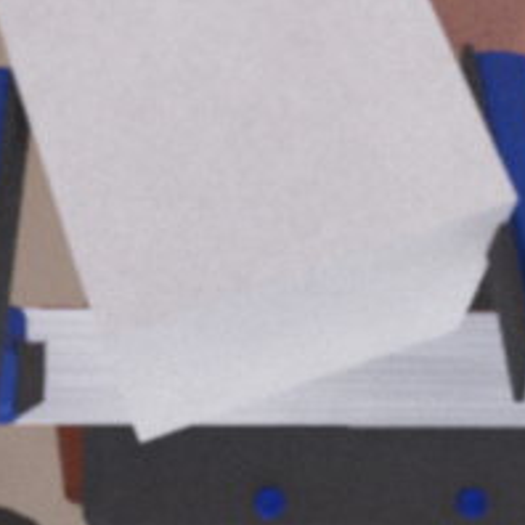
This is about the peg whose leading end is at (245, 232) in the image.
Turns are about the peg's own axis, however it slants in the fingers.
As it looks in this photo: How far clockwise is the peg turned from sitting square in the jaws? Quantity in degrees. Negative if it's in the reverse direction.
-18
